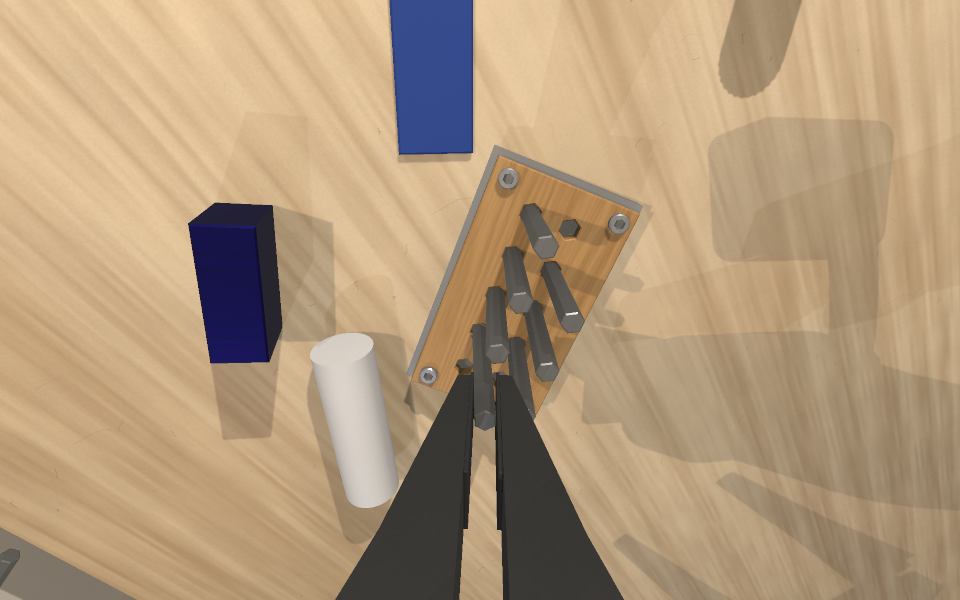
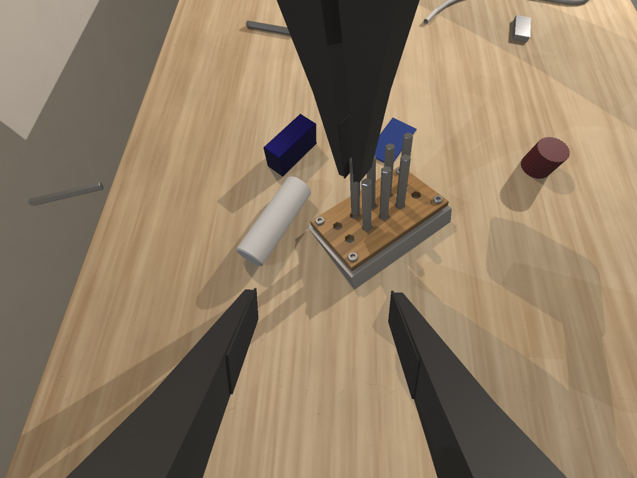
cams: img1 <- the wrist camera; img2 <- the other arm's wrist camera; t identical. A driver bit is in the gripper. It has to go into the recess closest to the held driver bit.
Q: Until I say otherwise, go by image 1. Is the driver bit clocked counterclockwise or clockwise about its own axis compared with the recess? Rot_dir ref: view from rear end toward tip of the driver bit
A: Counterclockwise
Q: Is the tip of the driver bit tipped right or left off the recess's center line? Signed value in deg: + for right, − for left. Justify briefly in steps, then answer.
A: Tip at (480, 331)
50 mm back along its center line: (484, 413)
If it were straight, that would be at (476, 410)
The difference has a component of 8.2 px right
At about 3.81 px/mm, that's 8.2 / 3.81 = 2.2 mm
Its rear end leans asin(2.2 / 50) = 3° that way, so its tip points left
Answer: -3
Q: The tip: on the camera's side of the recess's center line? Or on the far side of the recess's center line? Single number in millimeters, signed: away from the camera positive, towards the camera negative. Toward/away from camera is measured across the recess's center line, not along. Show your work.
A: Image 1: tip at (480, 331), recess at (479, 332)
Image 2: tip at (355, 213), recess at (354, 214)
Let g be the gap along the axis, d the offset away from image 1's camera, and s the offset to the right in image 1
s ≈ 0.3 mm
In image 1 it looks -0.3 mm out along the axis: 0.41 g + 0.91 d = -0.3
In image 2 it looks 1.4 mm out along the axis: 0.62 g - 0.63 d - 0.46 s = 1.4
Solving: g = 1.5 mm, d = -1.0 mm
Answer: -1.0
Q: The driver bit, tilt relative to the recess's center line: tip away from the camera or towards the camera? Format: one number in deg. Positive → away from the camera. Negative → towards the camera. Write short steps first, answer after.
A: If it were straight, the driver bit would be seen about 24° from end-on
It's seen about 25° from end-on
Its rear end leans 25 - 24 = 1° away from the camera, so its tip points towards the camera
Answer: -1
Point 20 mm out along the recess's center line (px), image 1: (478, 357)
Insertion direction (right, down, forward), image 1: [0.02, -0.35, 0.94]
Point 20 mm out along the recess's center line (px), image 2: (353, 196)
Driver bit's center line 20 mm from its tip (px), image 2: (355, 195)
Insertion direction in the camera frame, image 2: [0.13, 0.56, 0.82]
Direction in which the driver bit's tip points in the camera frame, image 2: [0.11, 0.53, 0.84]
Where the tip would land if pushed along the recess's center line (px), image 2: (355, 214)
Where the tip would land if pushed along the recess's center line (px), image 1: (480, 330)
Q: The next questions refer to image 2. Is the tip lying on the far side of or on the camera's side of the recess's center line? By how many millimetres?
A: 0.6 mm to the far side
